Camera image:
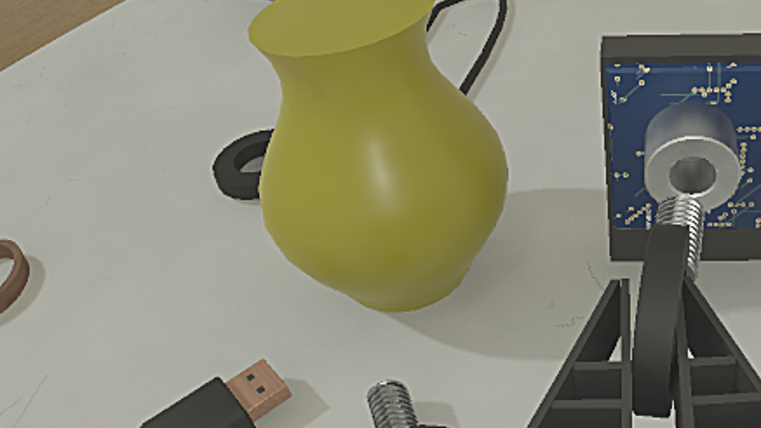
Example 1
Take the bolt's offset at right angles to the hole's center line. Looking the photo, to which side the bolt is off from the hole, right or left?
Left
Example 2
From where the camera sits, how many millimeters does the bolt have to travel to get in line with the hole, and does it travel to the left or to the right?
2.8 mm, to the right
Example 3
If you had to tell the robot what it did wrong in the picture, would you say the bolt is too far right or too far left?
I'd say it's too far left.
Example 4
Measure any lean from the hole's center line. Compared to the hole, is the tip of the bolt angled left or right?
Right.
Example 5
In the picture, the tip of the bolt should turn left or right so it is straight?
left
